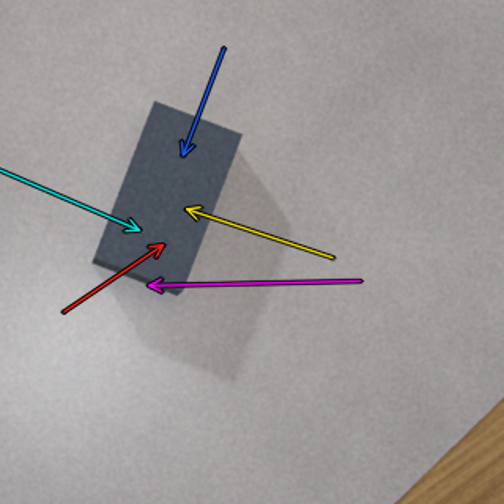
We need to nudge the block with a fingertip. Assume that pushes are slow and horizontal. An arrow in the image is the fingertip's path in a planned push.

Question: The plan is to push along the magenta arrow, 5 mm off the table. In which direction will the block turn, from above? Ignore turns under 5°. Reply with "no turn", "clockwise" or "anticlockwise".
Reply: clockwise
